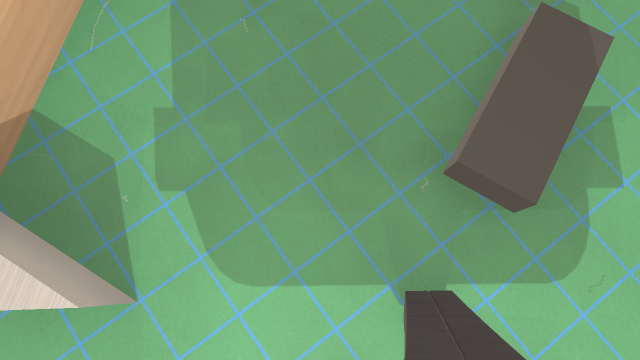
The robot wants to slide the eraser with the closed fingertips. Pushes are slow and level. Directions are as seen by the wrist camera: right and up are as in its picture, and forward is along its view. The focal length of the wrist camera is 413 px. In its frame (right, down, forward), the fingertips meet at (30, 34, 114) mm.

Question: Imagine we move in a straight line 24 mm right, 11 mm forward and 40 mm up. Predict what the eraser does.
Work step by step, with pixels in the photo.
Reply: The push goes from (427, 302) to (496, 161).
In the photo, it goes mostly up.
The center of mass is at (527, 105). Projected to the push's height, it's at (523, 109).
The push's line passes through the center of mass.
Pushing up, through the center of mass, slides it with almost no turn.
Answer: It slides along with almost no turn.
